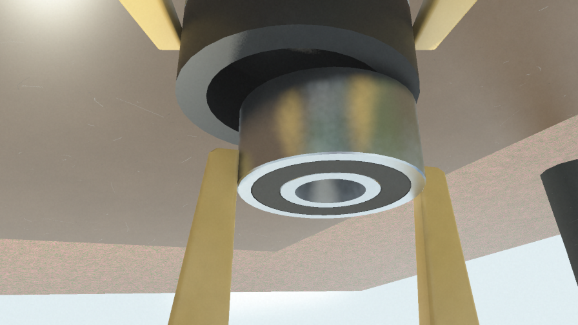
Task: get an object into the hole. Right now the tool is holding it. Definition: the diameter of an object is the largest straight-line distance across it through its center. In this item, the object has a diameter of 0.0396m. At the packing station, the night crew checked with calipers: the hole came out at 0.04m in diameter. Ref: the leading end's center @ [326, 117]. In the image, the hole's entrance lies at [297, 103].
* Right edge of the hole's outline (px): [387, 101]
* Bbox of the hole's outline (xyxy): [206, 48, 388, 142]
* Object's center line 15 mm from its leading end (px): [329, 178]
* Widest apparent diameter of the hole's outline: 182 px
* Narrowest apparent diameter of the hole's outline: 94 px
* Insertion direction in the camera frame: [0.00, -0.91, 0.41]
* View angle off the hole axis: 59 degrees
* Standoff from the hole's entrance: 1.6 mm
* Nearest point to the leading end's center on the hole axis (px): [297, 109]
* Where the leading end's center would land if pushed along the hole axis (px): [326, 111]
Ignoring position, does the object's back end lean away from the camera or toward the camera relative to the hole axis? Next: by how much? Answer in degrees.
0 degrees
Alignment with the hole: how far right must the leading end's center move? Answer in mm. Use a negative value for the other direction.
-6.6
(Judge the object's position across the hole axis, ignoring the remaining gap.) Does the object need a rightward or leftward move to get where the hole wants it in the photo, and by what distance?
Leftward, 6.6 mm
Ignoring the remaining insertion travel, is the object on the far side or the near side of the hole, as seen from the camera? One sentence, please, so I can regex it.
It is on the far side.
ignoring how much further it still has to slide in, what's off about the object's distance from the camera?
it's too far
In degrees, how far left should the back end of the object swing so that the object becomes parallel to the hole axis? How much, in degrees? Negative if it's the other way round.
0
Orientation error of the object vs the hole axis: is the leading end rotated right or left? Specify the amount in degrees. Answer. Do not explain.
0 degrees
